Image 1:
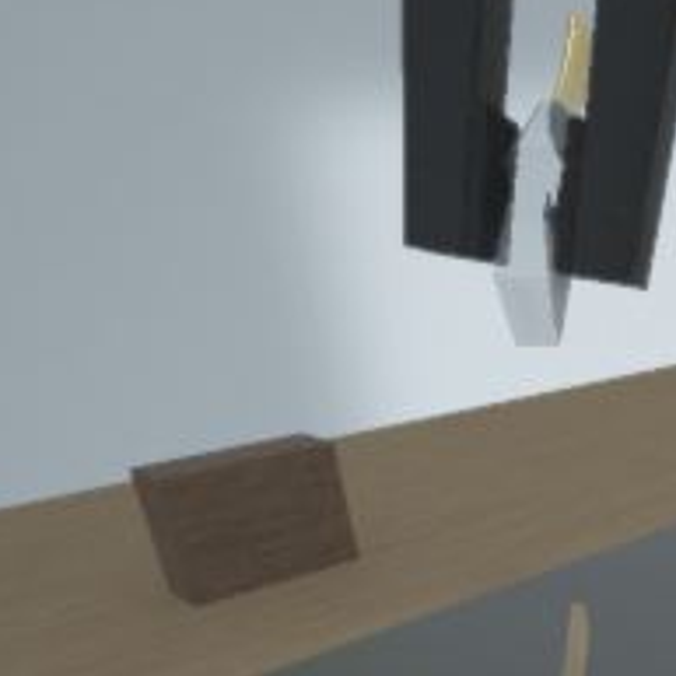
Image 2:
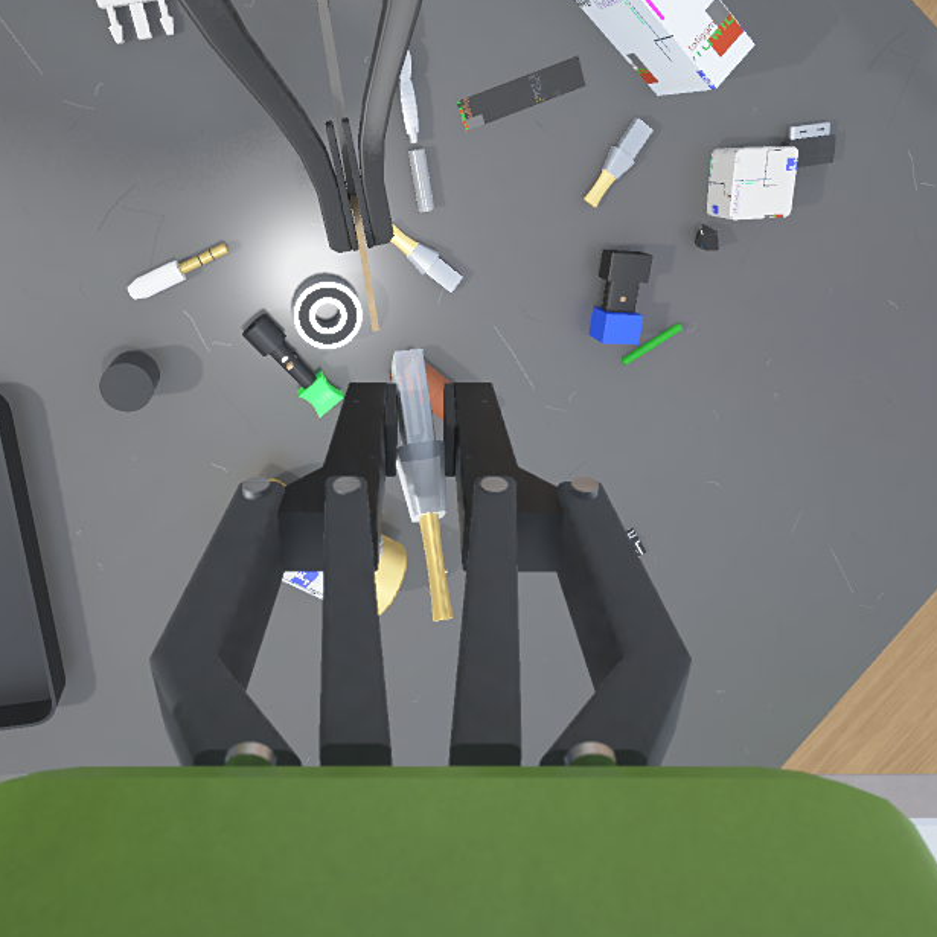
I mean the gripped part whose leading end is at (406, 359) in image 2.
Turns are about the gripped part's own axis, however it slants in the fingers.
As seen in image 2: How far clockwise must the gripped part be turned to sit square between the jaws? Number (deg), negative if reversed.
-5

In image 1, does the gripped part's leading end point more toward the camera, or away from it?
toward
